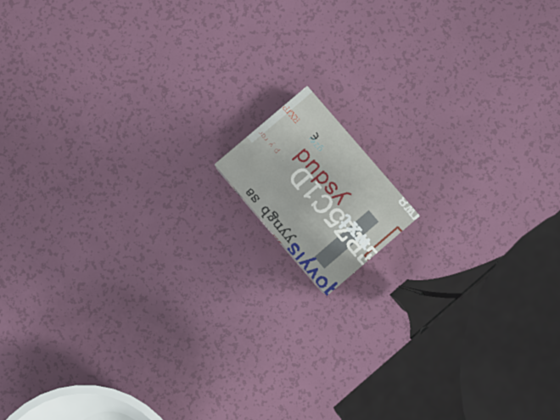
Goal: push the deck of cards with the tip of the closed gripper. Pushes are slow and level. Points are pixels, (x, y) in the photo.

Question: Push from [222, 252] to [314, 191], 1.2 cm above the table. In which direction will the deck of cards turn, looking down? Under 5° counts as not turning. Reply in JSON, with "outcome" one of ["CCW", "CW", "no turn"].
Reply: {"outcome": "no turn"}
